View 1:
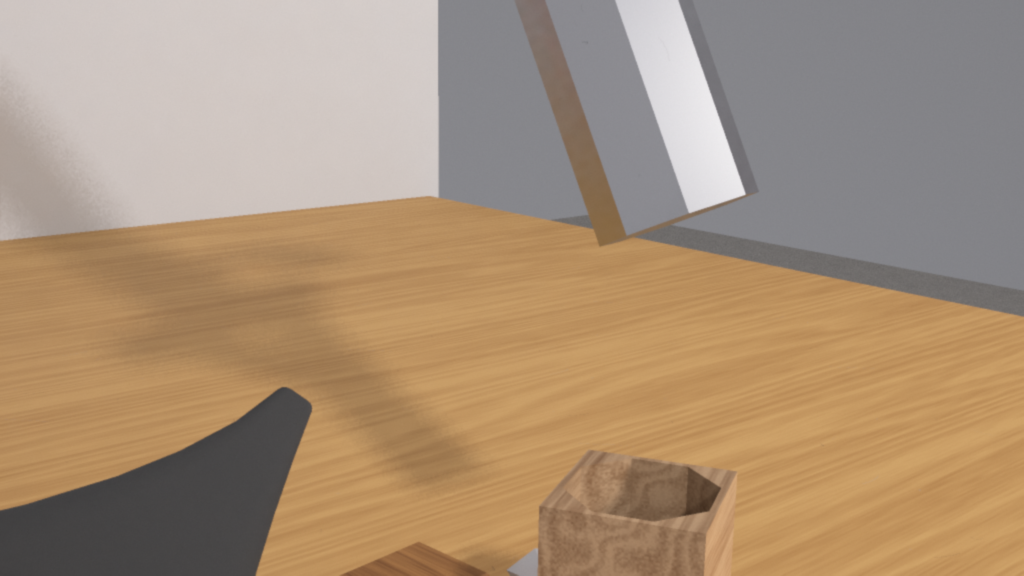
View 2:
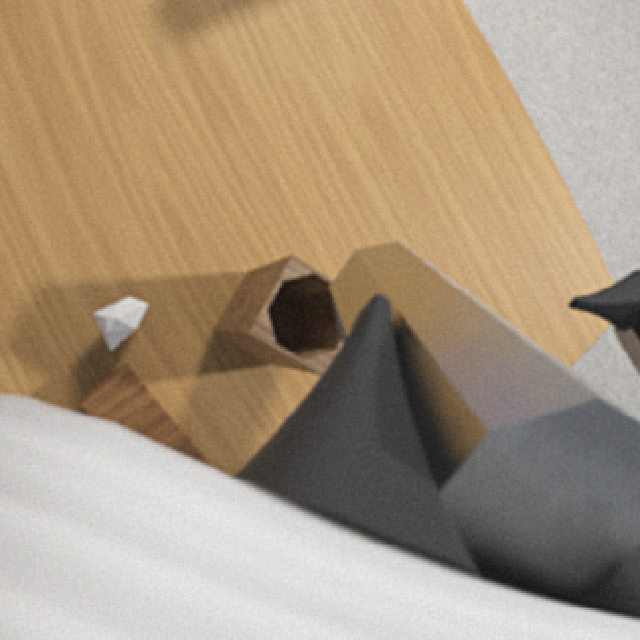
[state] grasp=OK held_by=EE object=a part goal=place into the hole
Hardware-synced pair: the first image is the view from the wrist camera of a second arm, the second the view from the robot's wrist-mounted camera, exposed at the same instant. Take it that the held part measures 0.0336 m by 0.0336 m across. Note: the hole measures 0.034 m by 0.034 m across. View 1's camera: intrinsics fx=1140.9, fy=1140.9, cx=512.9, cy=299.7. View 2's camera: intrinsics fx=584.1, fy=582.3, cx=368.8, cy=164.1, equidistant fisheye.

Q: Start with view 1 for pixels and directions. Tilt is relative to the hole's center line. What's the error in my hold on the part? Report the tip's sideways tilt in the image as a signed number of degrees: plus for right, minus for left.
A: 22°
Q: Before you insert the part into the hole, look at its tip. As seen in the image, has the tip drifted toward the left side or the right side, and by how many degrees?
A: The right side, 22 degrees
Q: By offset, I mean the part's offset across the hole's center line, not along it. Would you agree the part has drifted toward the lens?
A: Yes
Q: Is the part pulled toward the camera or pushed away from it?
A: pulled
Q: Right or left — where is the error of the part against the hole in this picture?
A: Right
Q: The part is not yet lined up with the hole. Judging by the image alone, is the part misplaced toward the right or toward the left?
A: Toward the right
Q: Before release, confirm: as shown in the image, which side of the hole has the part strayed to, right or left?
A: Right
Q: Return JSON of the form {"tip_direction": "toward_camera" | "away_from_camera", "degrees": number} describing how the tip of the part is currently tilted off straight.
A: {"tip_direction": "toward_camera", "degrees": 11}
